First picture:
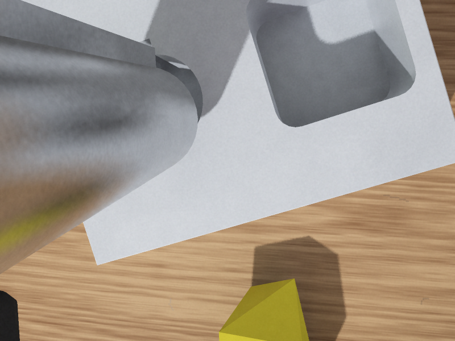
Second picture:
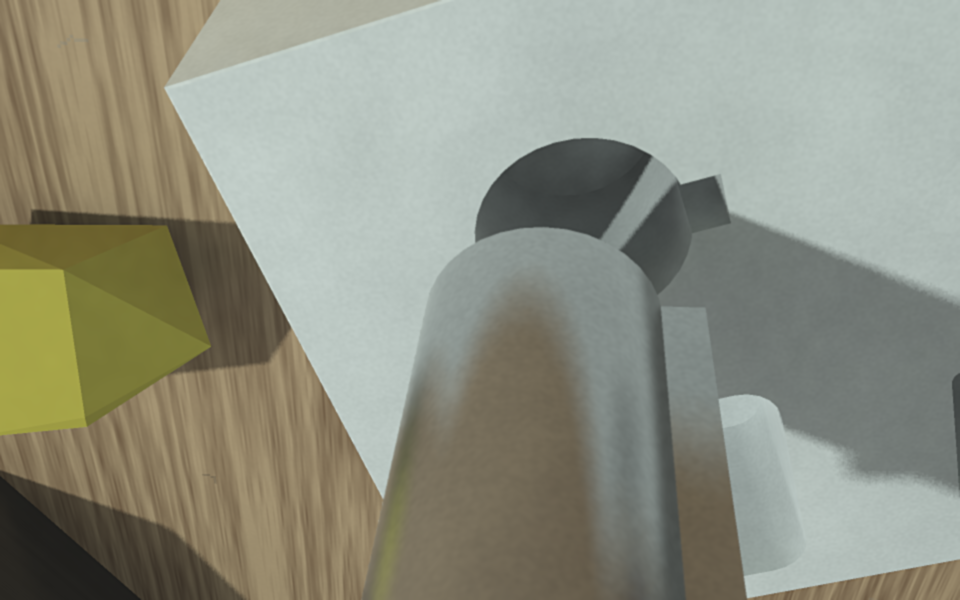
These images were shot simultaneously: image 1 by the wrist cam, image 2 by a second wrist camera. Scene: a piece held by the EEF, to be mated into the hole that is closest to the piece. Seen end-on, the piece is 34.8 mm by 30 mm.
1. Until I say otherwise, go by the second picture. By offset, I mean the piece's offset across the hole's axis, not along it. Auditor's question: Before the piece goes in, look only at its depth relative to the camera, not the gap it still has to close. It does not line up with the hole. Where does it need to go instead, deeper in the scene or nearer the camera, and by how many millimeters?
Nearer the camera, 1.5 mm

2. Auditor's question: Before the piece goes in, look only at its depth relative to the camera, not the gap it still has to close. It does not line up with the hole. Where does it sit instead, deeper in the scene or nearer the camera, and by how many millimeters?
Deeper in the scene, 1.5 mm

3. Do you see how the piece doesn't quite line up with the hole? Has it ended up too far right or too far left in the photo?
It's ended up too far left.

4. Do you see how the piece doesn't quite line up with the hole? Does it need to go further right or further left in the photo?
It needs to go further right.

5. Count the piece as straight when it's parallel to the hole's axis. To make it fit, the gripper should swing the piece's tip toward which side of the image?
Left

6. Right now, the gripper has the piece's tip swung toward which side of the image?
Right

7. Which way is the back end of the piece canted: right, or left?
It's canted left.

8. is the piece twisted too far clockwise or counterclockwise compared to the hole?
clockwise

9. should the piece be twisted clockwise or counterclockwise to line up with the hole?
counterclockwise

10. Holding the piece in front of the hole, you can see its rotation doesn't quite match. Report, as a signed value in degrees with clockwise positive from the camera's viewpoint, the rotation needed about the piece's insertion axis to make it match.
-16 degrees
